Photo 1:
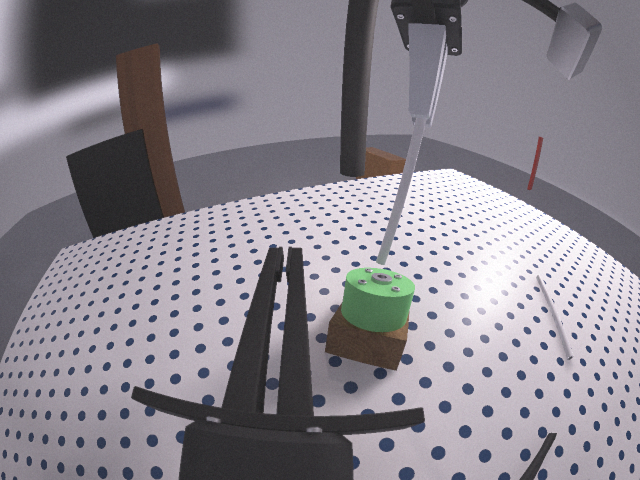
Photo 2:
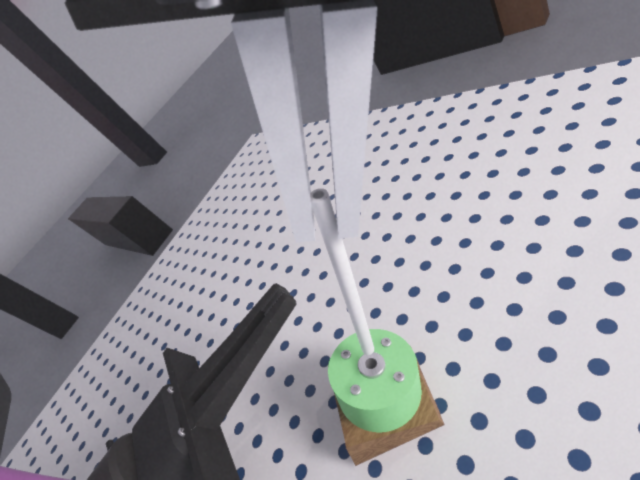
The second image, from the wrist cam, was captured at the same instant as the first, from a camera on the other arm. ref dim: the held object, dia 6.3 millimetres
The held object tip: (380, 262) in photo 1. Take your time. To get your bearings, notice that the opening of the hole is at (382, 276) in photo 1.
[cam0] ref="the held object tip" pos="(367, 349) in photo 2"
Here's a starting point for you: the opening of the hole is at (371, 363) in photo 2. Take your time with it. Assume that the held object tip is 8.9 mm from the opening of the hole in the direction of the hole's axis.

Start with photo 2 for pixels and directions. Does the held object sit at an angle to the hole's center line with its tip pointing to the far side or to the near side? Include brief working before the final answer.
Tip at (367, 349)
50 mm back along its center line: (351, 297)
If it were straight, that would be at (348, 284)
The difference has a component of 12.6 px to the near side
At about 1.75 px/mm, that's 12.6 / 1.75 = 7.2 mm
Its rear end leans asin(7.2 / 50) = 8° that way, so its tip points to the far side
Answer: far side
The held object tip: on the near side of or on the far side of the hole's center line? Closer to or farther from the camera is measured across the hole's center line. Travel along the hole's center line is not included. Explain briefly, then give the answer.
Photo 2: tip at (367, 349), hole at (371, 363)
Photo 1: tip at (380, 262), hole at (382, 276)
Let g be the gap along the axis, d the offset away from photo 2's camera, and s the offset to the right in photo 2
s ≈ 0.6 mm
In photo 2 it looks 7.1 mm out along the axis: 0.53 g + 0.85 d = 7.1
In photo 1 it looks 8.6 mm out along the axis: 0.93 g + 0.03 d + 0.36 s = 8.6
Solving: g = 8.9 mm, d = 2.8 mm
Answer: far side
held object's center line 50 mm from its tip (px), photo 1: (403, 188)
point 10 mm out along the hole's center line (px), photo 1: (384, 262)
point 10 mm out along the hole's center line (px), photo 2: (367, 352)
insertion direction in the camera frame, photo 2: [0.24, 0.73, 0.63]
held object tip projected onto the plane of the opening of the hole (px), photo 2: (370, 358)
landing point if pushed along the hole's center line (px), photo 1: (378, 275)
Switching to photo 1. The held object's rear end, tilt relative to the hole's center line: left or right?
right
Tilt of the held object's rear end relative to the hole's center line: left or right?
right
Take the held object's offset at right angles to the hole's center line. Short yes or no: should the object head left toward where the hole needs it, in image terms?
No
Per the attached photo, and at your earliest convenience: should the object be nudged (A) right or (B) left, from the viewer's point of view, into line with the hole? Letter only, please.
A
